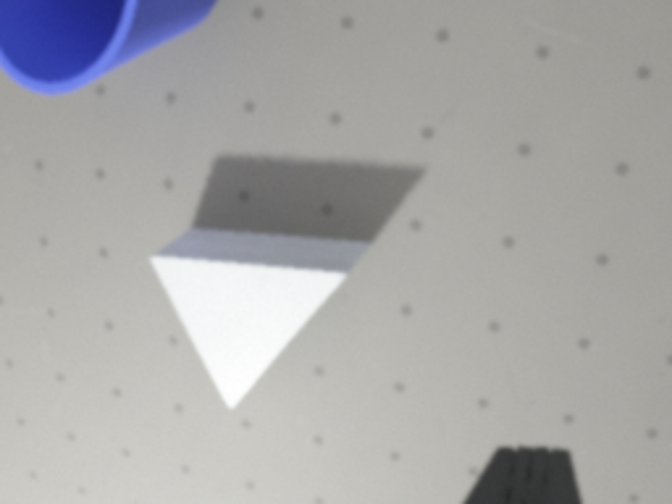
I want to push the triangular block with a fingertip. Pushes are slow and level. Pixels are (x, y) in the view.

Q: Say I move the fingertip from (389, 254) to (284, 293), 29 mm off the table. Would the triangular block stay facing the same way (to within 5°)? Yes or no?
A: Yes
